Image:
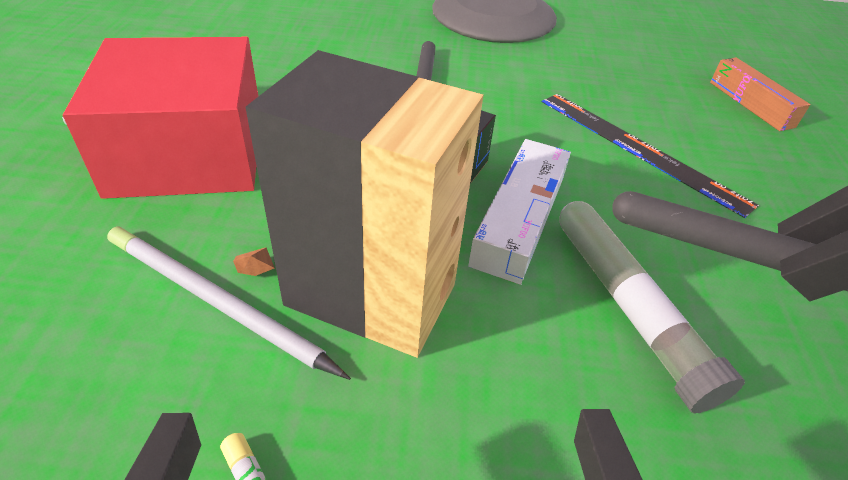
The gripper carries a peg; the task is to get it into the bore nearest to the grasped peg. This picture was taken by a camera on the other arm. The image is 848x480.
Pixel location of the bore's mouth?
(464, 157)
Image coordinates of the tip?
(613, 202)
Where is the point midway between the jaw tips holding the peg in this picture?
(793, 260)
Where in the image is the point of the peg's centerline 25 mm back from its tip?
(688, 225)
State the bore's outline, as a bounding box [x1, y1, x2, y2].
[458, 140, 470, 174]
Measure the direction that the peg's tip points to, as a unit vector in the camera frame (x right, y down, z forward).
[-0.92, -0.31, 0.24]
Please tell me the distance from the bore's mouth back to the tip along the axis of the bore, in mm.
54.6
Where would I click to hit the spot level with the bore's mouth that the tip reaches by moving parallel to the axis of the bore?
(463, 158)
